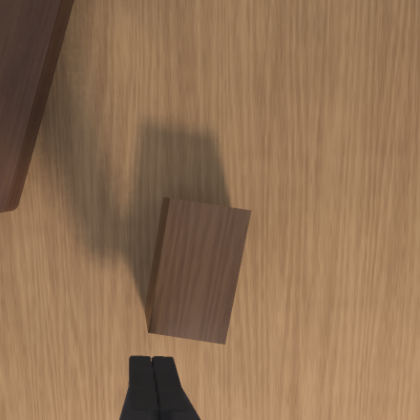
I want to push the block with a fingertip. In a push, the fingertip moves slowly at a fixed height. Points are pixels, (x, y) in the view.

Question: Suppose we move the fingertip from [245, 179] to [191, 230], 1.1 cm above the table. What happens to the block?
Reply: It slides, and turns counterclockwise by about 10° (seen from above).
